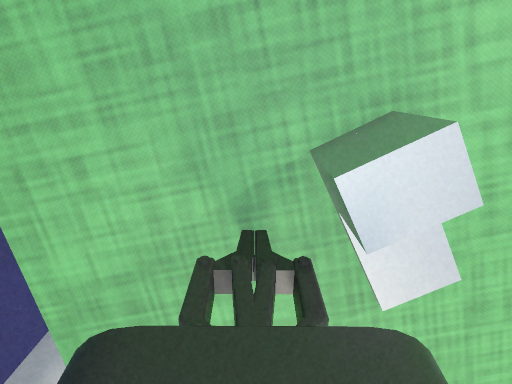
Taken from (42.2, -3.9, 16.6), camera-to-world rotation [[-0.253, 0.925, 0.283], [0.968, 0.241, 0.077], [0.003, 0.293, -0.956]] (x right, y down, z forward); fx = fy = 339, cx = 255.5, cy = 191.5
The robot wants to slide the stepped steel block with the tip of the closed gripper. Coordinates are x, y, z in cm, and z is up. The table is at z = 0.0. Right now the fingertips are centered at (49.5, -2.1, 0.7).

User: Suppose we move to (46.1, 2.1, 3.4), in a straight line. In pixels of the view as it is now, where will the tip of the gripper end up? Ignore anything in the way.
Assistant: (372, 219)

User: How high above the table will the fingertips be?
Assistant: 3.4 cm

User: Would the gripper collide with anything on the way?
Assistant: Yes.
